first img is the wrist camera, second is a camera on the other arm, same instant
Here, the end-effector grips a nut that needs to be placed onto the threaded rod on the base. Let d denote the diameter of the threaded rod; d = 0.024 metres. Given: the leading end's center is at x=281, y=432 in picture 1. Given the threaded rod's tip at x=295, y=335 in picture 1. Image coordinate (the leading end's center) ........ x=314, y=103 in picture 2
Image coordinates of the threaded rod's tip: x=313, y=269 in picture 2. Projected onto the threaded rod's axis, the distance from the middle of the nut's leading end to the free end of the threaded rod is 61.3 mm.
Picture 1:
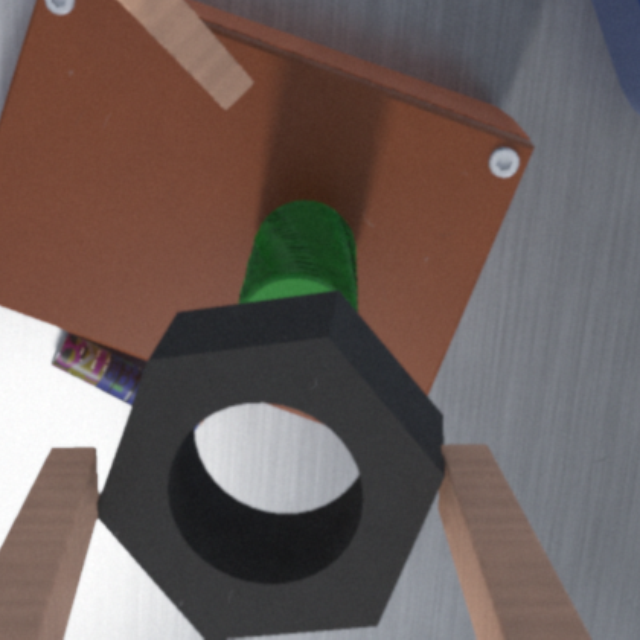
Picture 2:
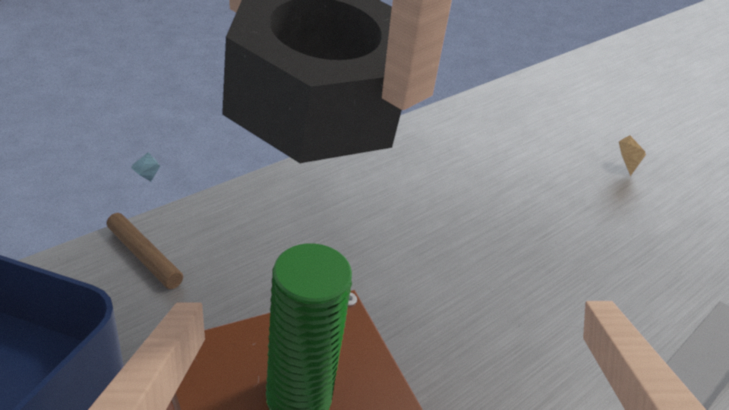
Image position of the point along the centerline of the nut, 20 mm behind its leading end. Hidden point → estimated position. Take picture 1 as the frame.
x=264, y=494
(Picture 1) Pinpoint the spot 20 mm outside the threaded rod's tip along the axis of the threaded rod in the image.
x=291, y=371
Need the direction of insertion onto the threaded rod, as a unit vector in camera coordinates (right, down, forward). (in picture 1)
[0.09, -0.26, 0.96]
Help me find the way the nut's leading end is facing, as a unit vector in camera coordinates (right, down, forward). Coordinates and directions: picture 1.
[0.15, -0.27, 0.95]
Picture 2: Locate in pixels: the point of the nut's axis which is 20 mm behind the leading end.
x=325, y=28
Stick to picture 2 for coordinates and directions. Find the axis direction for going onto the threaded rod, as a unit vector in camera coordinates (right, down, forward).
[-0.12, 0.74, 0.67]
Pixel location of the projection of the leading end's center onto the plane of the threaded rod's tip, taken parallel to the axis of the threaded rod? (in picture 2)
x=298, y=278
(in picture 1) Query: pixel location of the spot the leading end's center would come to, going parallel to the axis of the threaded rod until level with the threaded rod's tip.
x=295, y=305
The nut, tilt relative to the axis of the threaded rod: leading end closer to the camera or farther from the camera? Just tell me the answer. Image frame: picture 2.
Farther
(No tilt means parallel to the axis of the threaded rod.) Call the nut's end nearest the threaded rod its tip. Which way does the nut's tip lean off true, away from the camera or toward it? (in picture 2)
Away
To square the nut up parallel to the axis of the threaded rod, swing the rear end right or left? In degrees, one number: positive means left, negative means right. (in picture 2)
3
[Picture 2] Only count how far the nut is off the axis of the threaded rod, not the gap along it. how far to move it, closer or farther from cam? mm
farther, 4.1 mm
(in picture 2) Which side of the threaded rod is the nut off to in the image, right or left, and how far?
Left, 4.0 mm
